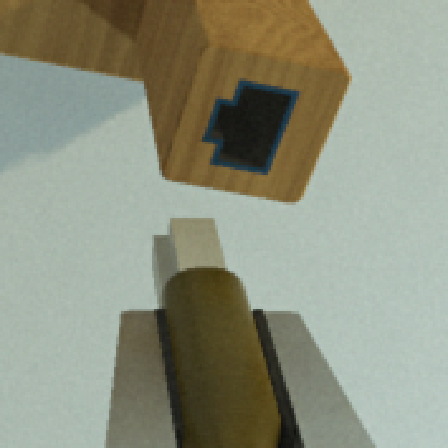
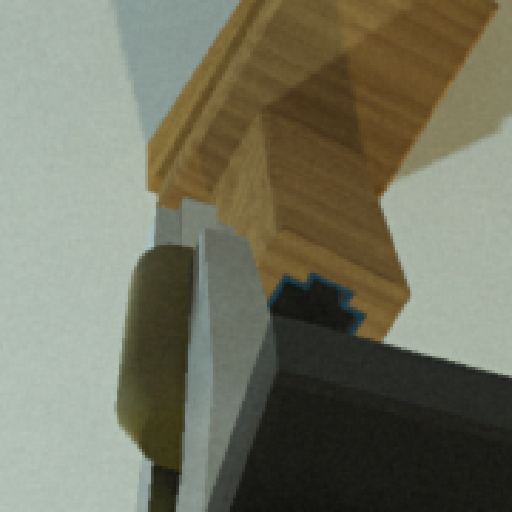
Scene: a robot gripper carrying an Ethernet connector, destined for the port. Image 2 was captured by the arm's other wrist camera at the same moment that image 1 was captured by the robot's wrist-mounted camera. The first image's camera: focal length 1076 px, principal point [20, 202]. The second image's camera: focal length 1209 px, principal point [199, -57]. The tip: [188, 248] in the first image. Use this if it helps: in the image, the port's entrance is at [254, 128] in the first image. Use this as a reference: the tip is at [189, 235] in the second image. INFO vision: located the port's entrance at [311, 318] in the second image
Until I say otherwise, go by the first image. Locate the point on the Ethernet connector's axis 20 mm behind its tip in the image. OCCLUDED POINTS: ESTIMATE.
[205, 331]
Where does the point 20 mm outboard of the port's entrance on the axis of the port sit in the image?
[280, 203]
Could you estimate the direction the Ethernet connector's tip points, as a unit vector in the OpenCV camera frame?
[0.01, -0.53, 0.85]
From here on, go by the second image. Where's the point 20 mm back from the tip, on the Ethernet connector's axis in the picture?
[188, 307]
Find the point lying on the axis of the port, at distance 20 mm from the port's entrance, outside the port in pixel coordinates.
[325, 398]
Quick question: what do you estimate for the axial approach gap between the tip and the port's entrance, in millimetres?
0.2
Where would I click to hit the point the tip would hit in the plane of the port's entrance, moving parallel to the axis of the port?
[189, 235]
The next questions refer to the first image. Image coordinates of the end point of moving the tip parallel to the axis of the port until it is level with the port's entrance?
[188, 247]
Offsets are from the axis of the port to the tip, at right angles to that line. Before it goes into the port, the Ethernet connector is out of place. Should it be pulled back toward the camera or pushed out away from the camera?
Pulled back
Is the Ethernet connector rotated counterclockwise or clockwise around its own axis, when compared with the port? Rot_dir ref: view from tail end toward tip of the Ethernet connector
counterclockwise
